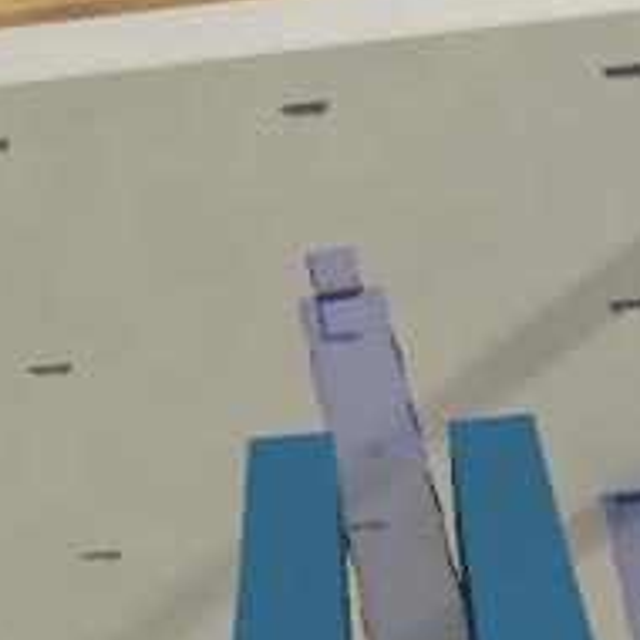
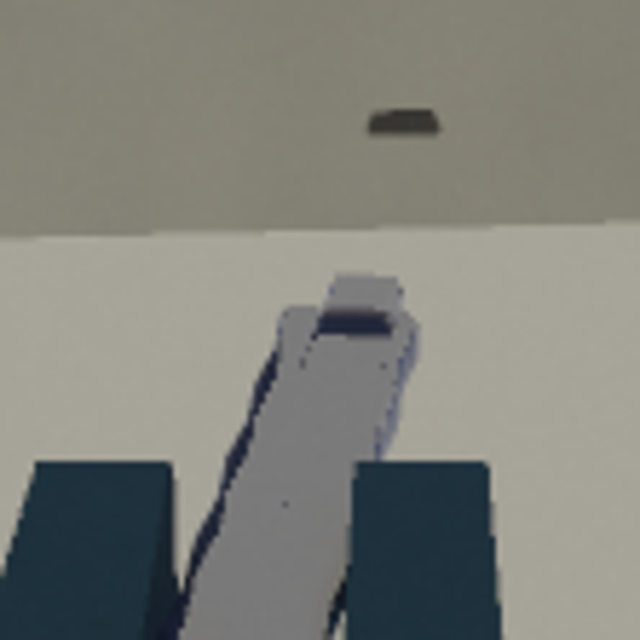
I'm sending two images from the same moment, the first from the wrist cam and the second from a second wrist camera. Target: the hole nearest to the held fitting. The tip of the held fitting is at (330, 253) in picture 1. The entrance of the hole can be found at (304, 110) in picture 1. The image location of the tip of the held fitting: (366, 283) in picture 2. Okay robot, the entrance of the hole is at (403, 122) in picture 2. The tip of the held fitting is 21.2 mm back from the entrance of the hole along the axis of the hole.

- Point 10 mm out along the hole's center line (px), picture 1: (308, 177)
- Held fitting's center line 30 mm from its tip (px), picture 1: (393, 526)
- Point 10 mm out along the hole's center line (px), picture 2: (399, 188)
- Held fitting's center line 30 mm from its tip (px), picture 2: (271, 571)
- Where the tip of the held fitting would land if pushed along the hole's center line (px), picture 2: (378, 133)
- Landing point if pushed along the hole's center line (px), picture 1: (320, 102)

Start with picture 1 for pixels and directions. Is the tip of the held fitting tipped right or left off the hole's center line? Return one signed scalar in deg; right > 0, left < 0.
-6

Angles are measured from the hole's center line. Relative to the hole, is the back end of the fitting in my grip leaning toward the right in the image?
Yes

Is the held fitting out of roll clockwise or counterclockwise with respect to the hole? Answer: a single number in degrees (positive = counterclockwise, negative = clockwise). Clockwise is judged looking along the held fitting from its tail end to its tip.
-2

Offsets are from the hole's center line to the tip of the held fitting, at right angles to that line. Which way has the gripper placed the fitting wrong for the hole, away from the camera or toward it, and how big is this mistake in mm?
Toward the camera, 0.7 mm.

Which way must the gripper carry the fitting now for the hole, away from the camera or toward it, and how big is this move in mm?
Away from the camera, 0.7 mm.
